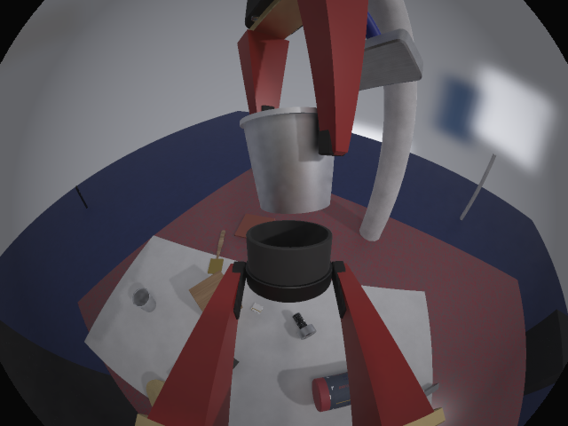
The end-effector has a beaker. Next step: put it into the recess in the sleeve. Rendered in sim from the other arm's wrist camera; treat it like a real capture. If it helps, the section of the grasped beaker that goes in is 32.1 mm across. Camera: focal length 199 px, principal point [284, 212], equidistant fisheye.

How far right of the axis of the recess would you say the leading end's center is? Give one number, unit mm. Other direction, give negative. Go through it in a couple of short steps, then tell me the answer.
Leading end at [295, 203], recess at [289, 231]
Gap along the axis ≈ 13.0 mm
Pushed straight in, it lands at [294, 230]
Its miss has a component of 5.6 px right
Scale that way ≈ 2.1 px/mm
Offset = 5.6 / 2.1 = 2.7 mm
So: +2.7
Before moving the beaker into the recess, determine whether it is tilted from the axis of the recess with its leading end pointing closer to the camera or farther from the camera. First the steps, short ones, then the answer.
If it were straight, the beaker would be seen about 79° from end-on
It's seen about 76° from end-on
Its rear end leans 79 - 76 = 3° closer to the camera, so its leading end points farther from the camera
So: Farther
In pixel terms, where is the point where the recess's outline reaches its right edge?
[328, 231]
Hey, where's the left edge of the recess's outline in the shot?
[250, 230]
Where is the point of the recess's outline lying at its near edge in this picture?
[288, 247]
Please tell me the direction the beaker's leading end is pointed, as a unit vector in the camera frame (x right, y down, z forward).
[0.07, 0.96, 0.28]
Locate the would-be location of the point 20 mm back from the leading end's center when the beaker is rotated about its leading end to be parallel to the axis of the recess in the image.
[295, 160]
